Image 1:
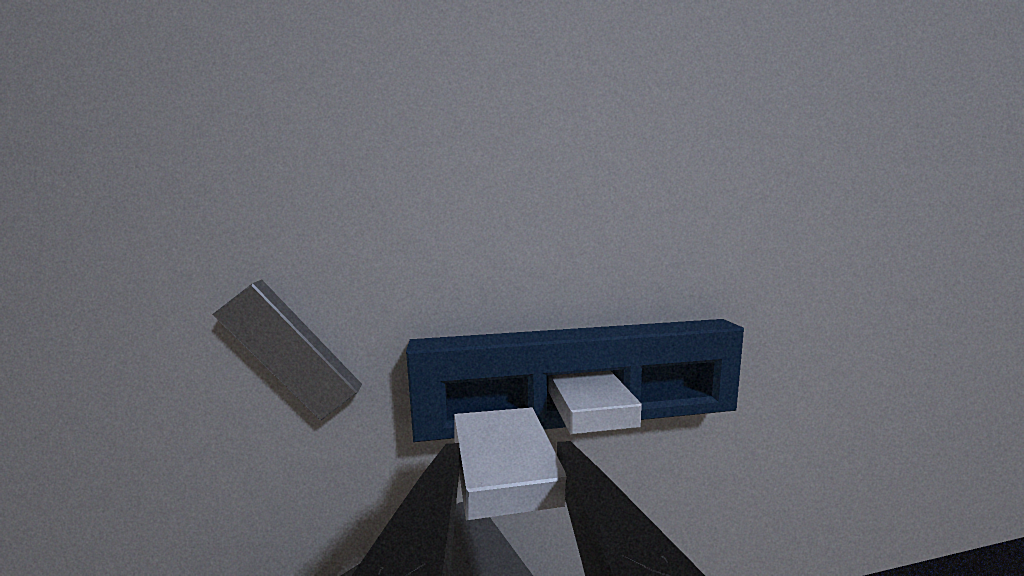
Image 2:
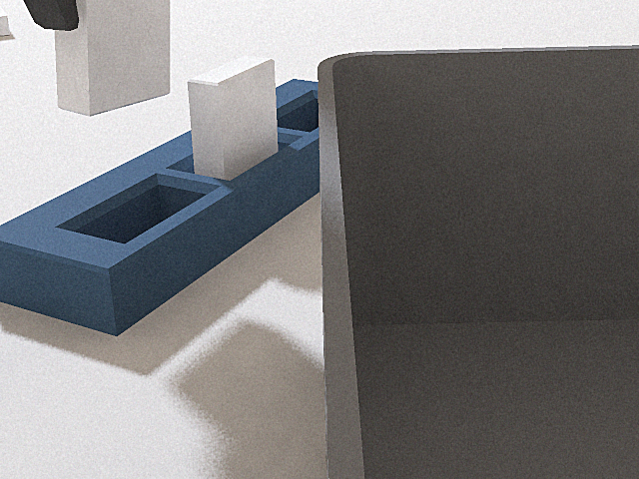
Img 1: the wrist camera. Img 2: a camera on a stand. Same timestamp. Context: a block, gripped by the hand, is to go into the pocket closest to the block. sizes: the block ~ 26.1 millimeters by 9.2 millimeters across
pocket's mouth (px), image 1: [488, 401]
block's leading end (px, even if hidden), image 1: [493, 422]
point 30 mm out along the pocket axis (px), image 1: [495, 443]
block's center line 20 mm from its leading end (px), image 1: [505, 459]
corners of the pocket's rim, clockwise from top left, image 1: [444, 385], [528, 379], [529, 415], [447, 423]
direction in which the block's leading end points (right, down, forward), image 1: [-0.22, -0.24, 0.94]
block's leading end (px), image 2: [116, 101]
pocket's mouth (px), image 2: [141, 205]
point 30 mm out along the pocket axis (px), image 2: [128, 78]
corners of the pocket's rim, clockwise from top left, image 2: [67, 225], [157, 176], [209, 187], [123, 238]
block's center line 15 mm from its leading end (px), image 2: [114, 34]
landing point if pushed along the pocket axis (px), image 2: [127, 202]
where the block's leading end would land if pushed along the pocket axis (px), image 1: [487, 391]
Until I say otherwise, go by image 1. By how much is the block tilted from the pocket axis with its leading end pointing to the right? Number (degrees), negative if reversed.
-4
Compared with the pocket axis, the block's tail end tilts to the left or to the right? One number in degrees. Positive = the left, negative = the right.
-4
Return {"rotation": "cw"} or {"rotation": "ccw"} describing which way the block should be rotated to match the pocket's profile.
{"rotation": "ccw"}
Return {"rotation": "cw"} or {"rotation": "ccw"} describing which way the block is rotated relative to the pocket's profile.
{"rotation": "cw"}
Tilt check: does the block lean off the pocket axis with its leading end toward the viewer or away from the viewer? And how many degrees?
toward, 4 deg
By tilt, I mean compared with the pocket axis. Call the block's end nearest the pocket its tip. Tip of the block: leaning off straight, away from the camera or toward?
Toward
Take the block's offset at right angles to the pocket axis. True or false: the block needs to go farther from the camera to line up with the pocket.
True
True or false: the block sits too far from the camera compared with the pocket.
False
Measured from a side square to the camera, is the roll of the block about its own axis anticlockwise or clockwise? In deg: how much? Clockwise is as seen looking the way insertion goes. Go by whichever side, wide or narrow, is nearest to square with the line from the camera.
clockwise, 17 deg
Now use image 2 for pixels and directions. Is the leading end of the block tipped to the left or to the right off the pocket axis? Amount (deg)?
left, 5 deg
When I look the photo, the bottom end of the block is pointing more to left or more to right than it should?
left
